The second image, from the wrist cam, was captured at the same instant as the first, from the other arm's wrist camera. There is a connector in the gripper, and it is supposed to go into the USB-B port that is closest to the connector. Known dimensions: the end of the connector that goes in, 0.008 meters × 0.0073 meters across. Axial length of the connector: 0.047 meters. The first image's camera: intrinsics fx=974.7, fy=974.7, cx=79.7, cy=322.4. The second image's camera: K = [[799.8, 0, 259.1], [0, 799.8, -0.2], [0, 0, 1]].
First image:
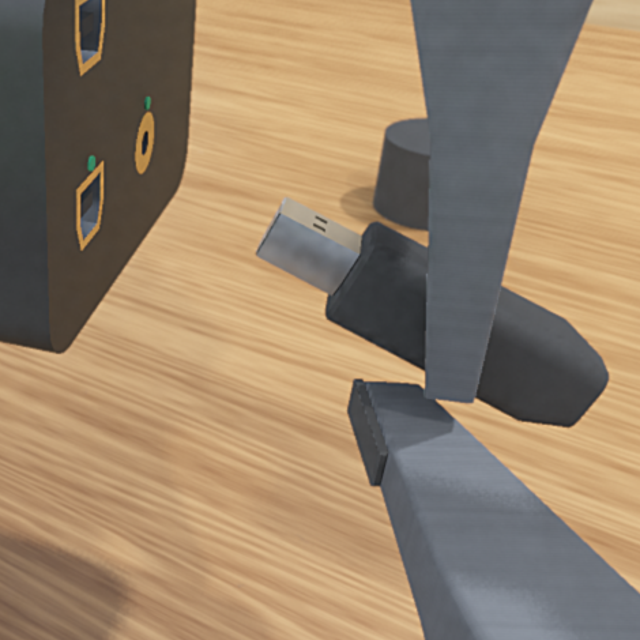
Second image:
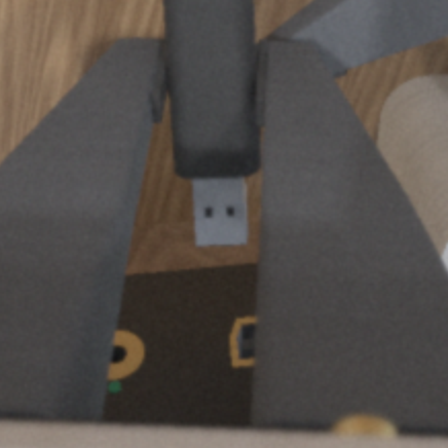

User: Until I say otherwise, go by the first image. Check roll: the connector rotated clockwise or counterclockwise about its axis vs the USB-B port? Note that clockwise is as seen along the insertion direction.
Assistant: Clockwise
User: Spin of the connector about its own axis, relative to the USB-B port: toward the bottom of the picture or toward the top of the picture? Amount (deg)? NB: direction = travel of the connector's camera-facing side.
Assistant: Up, 9°
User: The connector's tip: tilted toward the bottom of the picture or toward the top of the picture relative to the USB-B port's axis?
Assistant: Up
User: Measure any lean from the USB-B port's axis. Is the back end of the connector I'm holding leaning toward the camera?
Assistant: No.
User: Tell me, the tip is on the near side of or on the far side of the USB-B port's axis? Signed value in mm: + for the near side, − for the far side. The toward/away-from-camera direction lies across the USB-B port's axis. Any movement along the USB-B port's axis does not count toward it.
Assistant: -6.0
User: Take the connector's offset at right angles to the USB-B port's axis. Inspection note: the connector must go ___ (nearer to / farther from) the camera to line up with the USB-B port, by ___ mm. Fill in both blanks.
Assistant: Nearer to, 6.0 mm
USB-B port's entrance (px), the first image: (90, 207)
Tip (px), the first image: (269, 226)
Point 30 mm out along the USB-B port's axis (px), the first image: (308, 241)
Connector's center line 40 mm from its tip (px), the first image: (536, 366)
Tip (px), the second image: (223, 236)
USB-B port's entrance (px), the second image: (259, 339)
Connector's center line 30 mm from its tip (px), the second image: (212, 57)
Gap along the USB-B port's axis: 23.9 mm
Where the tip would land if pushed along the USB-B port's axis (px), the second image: (225, 335)
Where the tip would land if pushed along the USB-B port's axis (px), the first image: (104, 201)
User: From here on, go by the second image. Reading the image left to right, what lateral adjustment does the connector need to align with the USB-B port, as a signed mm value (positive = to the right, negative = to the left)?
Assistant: +6.1 mm
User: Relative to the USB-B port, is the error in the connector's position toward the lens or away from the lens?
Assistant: Away from the lens
